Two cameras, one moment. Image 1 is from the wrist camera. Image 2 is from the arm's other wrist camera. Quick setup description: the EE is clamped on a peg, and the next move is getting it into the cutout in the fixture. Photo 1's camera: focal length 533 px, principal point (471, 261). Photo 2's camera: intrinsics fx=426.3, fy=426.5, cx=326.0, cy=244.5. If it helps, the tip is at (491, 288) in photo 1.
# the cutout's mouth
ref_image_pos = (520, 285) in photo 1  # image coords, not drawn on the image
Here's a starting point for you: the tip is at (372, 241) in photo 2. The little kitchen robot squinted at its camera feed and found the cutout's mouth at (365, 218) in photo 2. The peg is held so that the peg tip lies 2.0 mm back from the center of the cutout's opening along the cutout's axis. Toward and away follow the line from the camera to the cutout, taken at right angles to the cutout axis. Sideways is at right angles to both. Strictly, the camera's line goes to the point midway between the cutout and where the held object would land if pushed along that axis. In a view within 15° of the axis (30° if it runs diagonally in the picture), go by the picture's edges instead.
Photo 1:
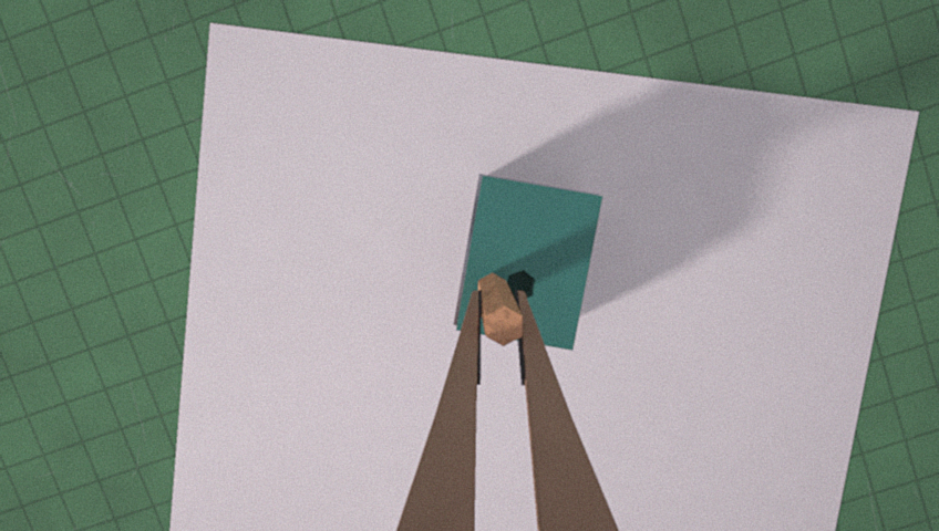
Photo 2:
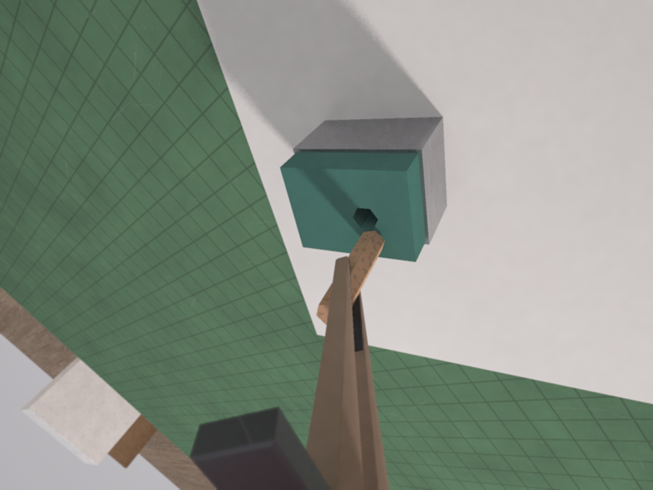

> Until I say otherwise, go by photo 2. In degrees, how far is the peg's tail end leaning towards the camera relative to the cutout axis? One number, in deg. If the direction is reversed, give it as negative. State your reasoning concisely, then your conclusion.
If it were straight, the peg would be seen about 43° from end-on
It's seen about 38° from end-on
Its tail end leans 43 - 38 = 5° closer to the camera, so its tip points farther from the camera
=> 5

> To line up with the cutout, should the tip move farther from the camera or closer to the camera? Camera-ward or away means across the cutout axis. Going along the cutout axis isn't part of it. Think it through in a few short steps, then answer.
Tip at (372, 241), cutout at (365, 218)
Gap along the axis ≈ 2.0 mm
Pushed straight in, it lands at (374, 238)
Its miss has a component of 12.2 px farther from the camera
Scale that way ≈ 1.59 px/mm
Offset = 12.2 / 1.59 = 7.7 mm
=> closer

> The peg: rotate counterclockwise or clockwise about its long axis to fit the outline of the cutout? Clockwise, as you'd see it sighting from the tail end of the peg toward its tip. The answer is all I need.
clockwise

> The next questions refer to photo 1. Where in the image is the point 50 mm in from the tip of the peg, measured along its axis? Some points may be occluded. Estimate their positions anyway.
(503, 323)

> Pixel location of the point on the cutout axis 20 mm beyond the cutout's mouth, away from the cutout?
(524, 293)

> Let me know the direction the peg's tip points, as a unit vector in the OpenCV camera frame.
[-0.03, -0.16, 0.99]

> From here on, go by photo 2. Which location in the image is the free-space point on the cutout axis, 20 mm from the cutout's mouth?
(348, 243)

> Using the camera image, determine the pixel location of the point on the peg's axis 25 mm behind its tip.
(354, 272)

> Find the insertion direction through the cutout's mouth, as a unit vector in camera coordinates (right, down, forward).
[0.43, -0.59, 0.68]

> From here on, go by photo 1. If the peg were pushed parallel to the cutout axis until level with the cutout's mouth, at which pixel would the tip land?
(491, 287)

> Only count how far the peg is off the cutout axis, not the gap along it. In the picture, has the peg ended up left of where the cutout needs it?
Yes
